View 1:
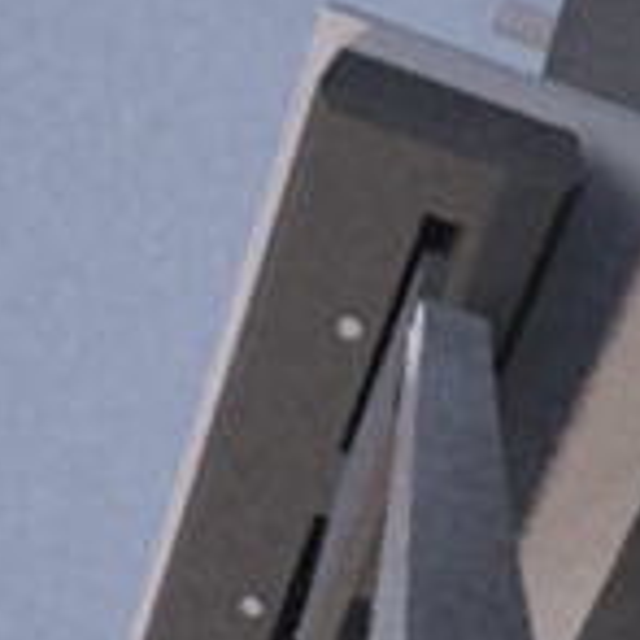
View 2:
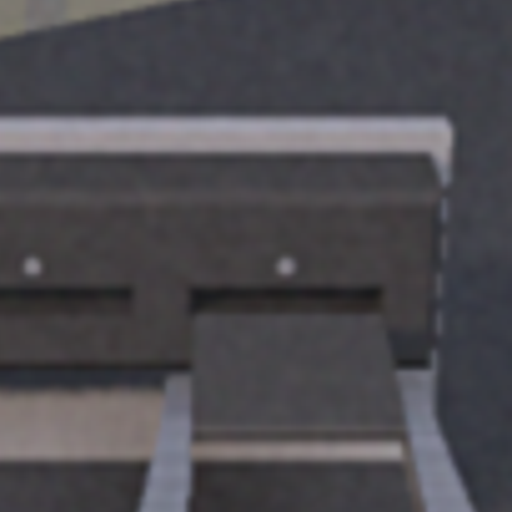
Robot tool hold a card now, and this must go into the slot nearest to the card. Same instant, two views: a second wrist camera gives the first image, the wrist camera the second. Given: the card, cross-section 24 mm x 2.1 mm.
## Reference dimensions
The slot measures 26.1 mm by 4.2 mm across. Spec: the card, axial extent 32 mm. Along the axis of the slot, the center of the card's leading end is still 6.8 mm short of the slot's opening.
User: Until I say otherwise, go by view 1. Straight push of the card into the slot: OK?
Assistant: Yes. It's lined up and straight, so guide it straight in.
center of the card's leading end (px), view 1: x=392, y=372
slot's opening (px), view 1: x=399, y=344
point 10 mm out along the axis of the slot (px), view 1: x=389, y=388
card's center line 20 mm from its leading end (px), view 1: x=369, y=479
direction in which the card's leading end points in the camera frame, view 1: [0.06, -0.42, 0.91]
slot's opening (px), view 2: x=285, y=301
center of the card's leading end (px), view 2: x=287, y=321
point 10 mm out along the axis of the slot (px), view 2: x=288, y=331
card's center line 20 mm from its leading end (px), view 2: x=294, y=388
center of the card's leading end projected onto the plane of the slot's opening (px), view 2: x=286, y=300
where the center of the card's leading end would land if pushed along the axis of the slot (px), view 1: x=399, y=343
